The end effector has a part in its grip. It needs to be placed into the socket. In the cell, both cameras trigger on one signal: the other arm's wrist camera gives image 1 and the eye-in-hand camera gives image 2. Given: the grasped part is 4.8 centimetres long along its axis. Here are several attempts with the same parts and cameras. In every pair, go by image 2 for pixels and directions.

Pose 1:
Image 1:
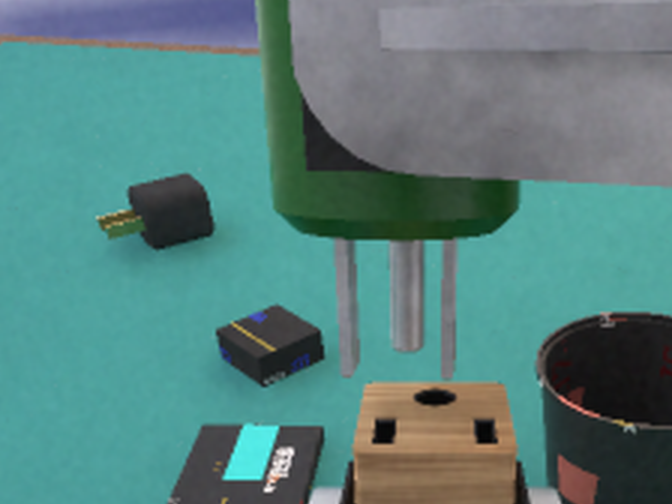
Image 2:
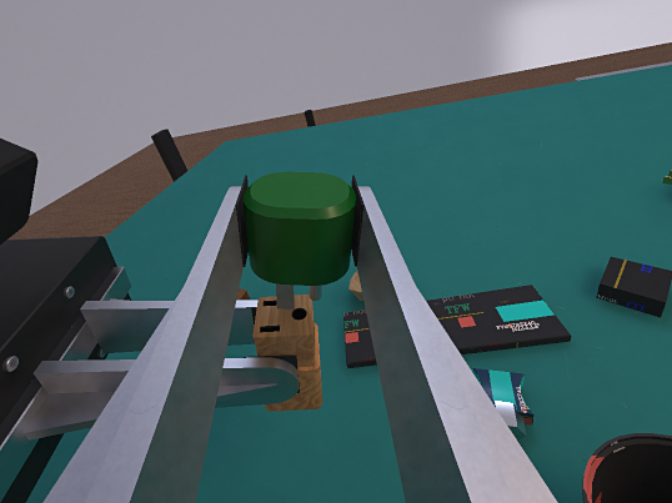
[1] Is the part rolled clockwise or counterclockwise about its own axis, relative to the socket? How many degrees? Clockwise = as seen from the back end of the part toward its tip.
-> Clockwise, 4.0 degrees
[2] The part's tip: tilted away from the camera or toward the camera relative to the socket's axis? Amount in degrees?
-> Away, 0.7 degrees
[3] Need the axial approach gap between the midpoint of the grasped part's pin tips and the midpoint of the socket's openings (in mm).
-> 5 mm

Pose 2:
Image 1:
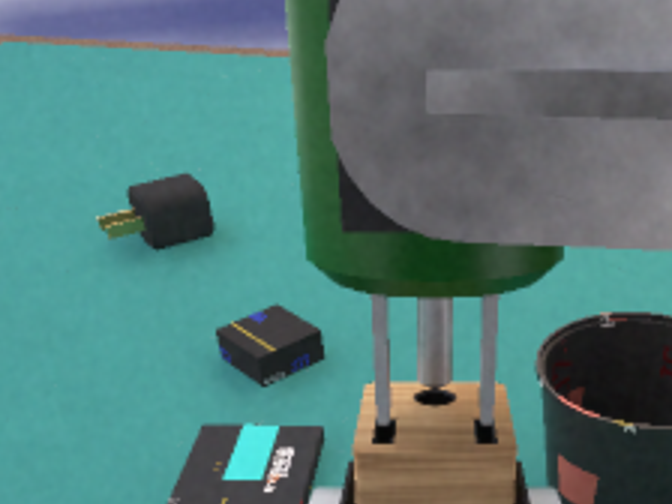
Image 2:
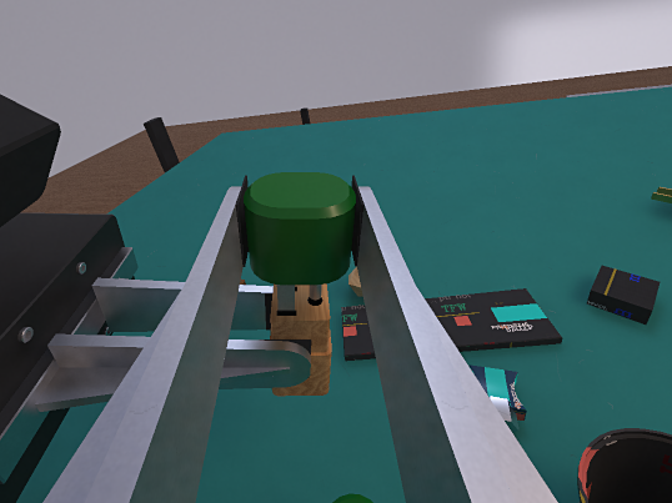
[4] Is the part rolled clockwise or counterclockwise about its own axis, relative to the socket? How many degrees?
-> 0.0 degrees
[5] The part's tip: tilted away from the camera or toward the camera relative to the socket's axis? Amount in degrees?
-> 0.0 degrees
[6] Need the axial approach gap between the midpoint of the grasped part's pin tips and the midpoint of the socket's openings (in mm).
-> 2 mm

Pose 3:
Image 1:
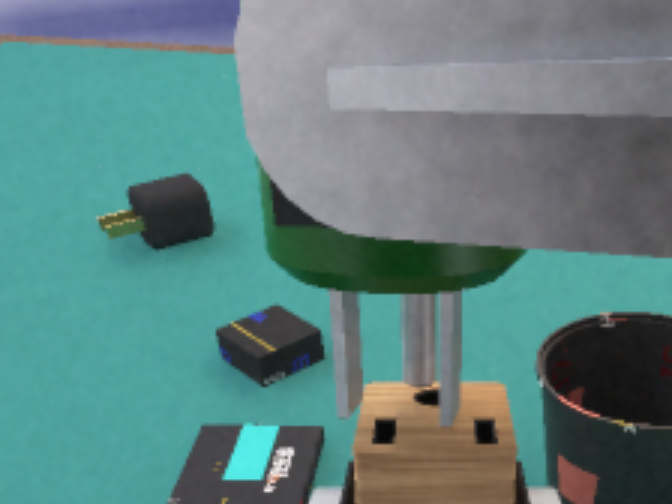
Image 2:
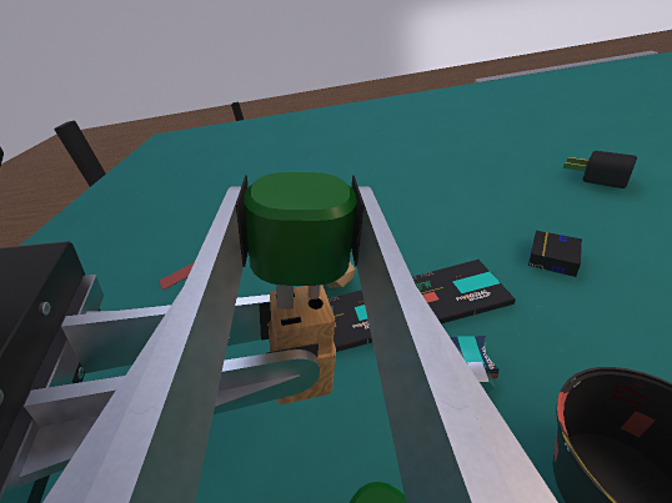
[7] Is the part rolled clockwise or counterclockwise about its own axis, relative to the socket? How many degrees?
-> Clockwise, 11.9 degrees
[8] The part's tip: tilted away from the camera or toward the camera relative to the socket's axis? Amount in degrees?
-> Toward, 0.1 degrees
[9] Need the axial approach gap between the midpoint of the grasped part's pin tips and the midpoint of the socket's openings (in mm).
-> 2 mm
